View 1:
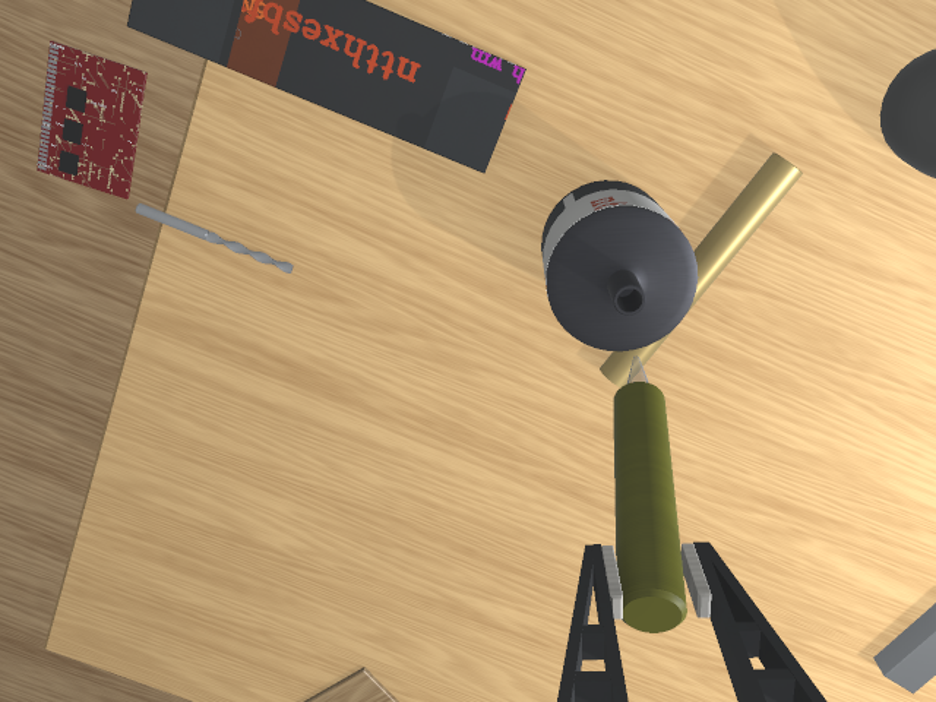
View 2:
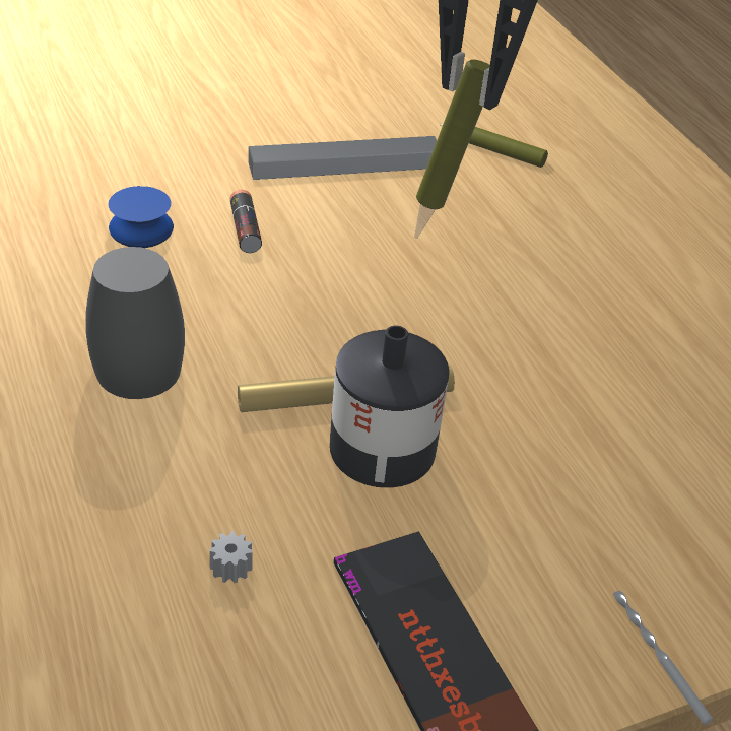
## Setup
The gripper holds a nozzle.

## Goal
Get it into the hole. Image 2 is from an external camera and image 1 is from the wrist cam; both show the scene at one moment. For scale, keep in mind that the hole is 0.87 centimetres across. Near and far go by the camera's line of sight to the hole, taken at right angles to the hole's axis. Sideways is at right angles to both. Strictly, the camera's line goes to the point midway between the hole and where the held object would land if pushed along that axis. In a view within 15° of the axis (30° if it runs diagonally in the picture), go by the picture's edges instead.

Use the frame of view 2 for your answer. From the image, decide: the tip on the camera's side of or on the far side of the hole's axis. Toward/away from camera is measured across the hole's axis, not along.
camera's side

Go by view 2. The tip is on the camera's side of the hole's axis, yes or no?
yes

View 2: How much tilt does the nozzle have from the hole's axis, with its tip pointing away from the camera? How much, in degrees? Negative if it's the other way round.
-7.7
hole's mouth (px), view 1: (629, 300)
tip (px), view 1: (636, 357)
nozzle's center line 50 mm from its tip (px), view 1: (644, 490)
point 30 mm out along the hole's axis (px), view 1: (643, 330)
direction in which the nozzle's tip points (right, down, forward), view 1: [0.14, -0.57, 0.81]
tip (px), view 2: (415, 237)
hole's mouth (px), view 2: (397, 332)
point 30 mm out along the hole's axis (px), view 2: (403, 283)
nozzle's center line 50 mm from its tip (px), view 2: (454, 137)
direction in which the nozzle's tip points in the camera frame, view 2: [-0.30, 0.77, 0.56]
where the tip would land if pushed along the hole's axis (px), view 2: (402, 343)
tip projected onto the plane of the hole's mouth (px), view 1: (610, 289)
